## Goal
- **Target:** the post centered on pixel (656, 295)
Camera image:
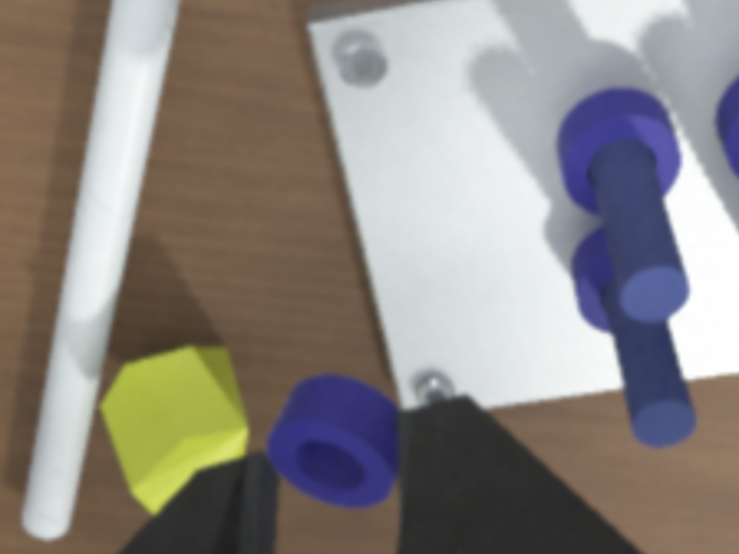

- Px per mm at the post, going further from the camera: 7.5
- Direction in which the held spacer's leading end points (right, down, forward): [0.34, -0.74, 0.58]
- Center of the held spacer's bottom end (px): (350, 418)
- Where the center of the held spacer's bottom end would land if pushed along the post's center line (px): (350, 385)
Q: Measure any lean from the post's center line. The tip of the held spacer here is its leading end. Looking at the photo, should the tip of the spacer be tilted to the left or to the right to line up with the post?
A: To the left.
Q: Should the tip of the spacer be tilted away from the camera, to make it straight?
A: Yes
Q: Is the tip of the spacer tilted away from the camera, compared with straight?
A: No
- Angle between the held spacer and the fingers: 21°
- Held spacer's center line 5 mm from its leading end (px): (334, 452)
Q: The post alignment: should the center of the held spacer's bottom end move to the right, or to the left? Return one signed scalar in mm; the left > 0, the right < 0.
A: -33.7
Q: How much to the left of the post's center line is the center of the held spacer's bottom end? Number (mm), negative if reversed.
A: 33.7
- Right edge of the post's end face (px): (692, 290)
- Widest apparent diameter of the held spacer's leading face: 130 px
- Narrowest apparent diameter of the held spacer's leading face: 76 px
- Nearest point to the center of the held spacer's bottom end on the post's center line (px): (665, 327)
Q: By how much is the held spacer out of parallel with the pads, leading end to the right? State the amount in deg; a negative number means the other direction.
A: 21
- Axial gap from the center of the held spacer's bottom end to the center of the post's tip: 5.4 mm
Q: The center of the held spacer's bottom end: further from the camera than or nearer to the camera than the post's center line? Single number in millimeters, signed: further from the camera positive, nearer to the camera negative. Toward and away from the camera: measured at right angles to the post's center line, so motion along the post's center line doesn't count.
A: 7.2
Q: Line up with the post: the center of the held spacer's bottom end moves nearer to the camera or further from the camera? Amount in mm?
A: 7.2 mm nearer
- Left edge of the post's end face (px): (621, 299)
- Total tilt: 21°
